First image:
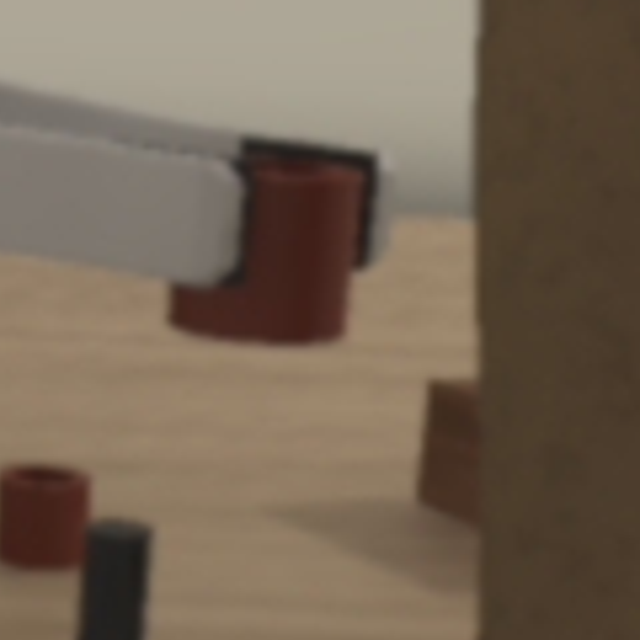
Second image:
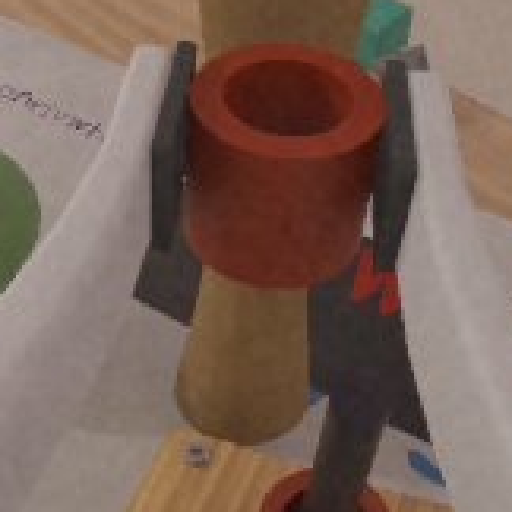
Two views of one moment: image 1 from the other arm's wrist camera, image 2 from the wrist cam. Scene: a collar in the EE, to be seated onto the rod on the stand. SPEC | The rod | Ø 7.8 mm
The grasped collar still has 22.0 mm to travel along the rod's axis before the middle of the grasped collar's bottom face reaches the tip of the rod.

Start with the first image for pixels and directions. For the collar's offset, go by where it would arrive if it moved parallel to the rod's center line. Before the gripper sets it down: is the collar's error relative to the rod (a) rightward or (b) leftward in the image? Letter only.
a
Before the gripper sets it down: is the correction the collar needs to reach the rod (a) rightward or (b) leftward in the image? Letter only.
b
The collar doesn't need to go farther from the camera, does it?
No, it doesn't.
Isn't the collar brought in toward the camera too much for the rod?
No
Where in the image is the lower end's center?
(255, 329)
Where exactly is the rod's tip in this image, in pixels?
(118, 526)
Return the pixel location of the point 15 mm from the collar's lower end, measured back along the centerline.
(267, 193)
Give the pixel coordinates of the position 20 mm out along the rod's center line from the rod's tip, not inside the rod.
(132, 349)
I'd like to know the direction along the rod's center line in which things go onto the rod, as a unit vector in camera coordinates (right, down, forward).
[-0.05, 0.96, 0.28]
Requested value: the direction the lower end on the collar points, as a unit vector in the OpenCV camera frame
[-0.05, 0.96, 0.28]
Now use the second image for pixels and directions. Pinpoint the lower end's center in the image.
(273, 226)
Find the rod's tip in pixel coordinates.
(361, 399)
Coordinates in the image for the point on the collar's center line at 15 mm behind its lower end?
(285, 118)
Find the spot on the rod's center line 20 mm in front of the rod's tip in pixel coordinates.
(390, 289)
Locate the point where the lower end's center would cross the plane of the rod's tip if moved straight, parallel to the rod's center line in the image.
(257, 351)
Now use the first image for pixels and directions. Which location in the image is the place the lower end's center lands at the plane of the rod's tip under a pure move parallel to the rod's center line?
(237, 522)
